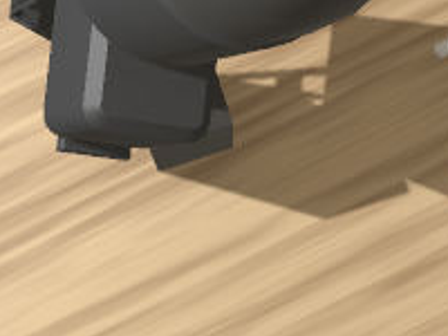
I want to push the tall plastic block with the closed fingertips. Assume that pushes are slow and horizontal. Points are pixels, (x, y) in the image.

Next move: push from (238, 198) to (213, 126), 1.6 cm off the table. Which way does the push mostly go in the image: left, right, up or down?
up

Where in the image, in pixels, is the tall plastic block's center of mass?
(182, 114)

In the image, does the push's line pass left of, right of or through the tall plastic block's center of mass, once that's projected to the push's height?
Right of it

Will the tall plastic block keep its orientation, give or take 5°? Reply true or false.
false
